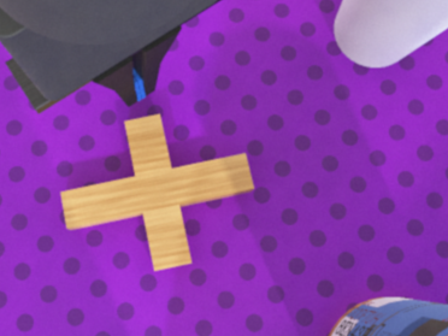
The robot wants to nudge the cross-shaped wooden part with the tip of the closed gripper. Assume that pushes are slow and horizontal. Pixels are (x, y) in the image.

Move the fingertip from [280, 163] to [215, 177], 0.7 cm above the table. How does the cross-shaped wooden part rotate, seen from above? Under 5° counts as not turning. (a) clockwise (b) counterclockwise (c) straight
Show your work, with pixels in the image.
In the image, it goes mostly left.
The center of mass is at [157, 191].
The push's line passes through the center of mass.
Pushing left, through the center of mass, slides it with almost no turn.
Answer: c
